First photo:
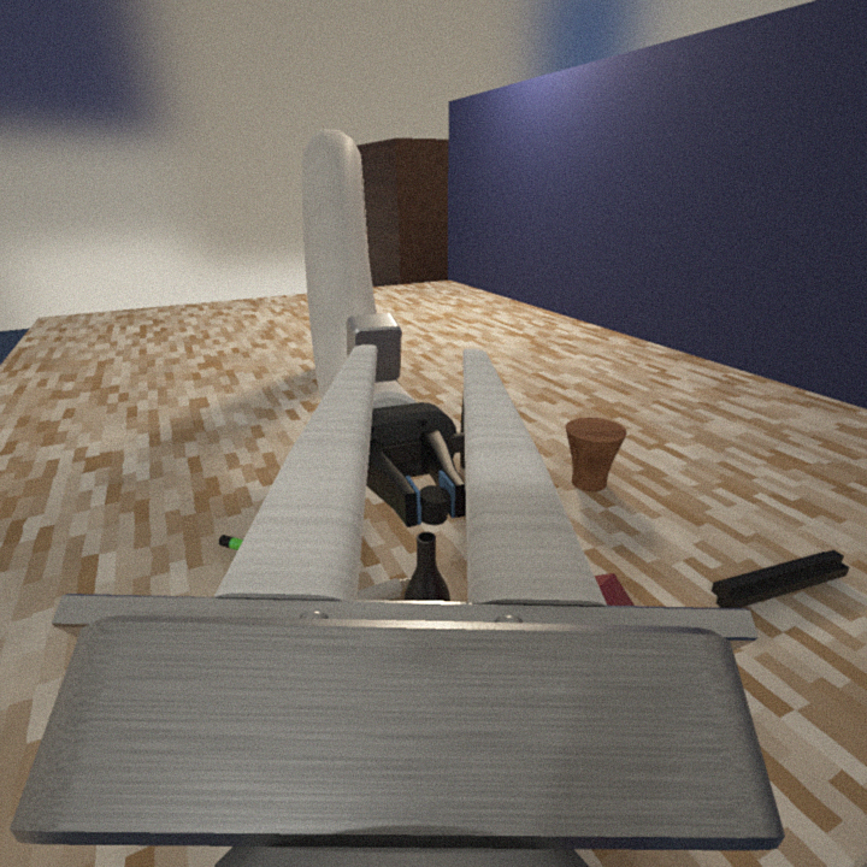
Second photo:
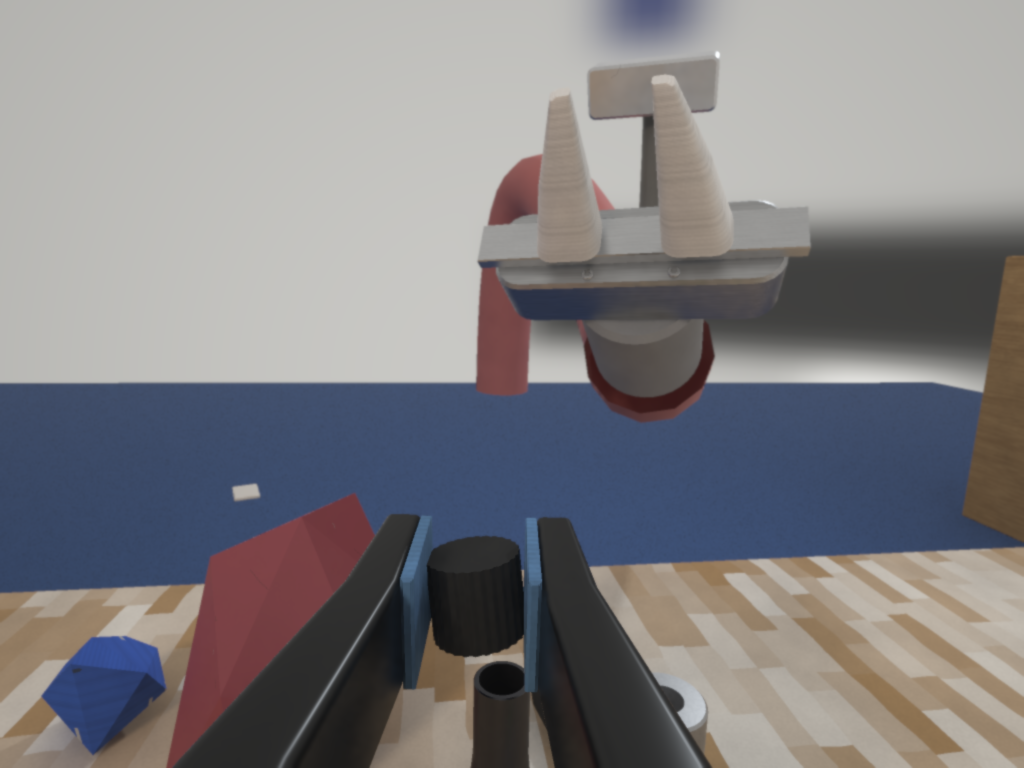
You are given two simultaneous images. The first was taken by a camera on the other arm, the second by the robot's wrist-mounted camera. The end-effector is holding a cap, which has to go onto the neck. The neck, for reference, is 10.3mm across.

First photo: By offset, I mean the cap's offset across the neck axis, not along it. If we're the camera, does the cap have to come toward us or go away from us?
toward us
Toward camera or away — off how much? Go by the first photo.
3.2 mm away from the camera.
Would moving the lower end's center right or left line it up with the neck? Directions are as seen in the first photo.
Left
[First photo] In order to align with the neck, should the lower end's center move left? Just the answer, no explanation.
Yes
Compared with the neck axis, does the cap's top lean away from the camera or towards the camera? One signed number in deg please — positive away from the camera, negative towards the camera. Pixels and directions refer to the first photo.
-3
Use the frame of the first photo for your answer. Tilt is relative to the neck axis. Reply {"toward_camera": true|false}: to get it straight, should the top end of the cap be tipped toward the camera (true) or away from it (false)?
{"toward_camera": false}
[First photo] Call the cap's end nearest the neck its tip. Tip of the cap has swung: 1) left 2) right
1
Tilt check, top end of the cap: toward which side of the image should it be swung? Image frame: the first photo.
Left
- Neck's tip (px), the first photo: [426, 536]
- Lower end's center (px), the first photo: [431, 516]
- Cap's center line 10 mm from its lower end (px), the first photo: [434, 500]
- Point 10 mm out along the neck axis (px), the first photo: [425, 520]
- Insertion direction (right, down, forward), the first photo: [0.01, 0.91, 0.42]
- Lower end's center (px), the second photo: [480, 630]
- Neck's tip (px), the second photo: [502, 678]
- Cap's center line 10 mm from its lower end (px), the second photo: [474, 575]
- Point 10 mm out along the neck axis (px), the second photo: [503, 628]
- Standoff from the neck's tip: 10.8 mm
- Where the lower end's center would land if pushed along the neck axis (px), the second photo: [479, 686]
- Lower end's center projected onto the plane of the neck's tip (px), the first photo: [431, 533]
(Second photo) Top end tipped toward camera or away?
away
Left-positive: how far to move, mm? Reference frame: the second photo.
-4.0 mm
